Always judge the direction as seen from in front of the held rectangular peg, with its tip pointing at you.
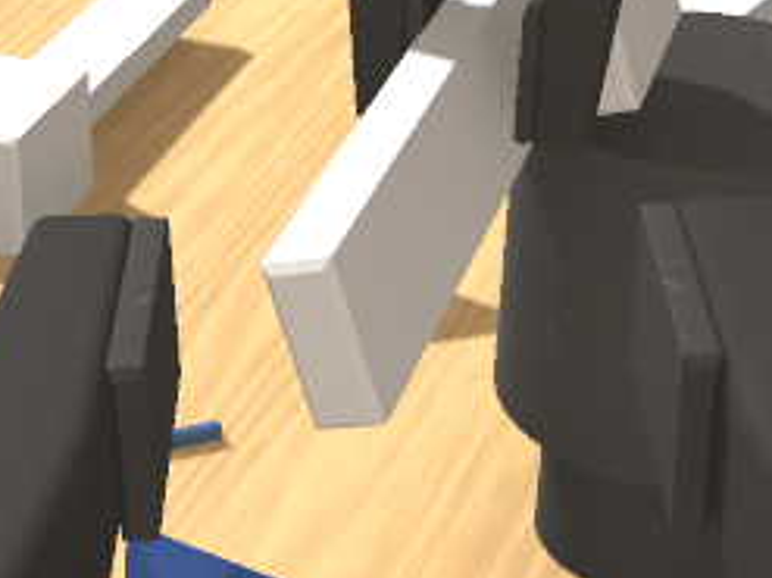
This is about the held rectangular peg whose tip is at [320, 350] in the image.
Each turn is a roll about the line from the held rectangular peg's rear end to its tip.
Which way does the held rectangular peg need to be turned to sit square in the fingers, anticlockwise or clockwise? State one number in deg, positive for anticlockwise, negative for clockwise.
-19
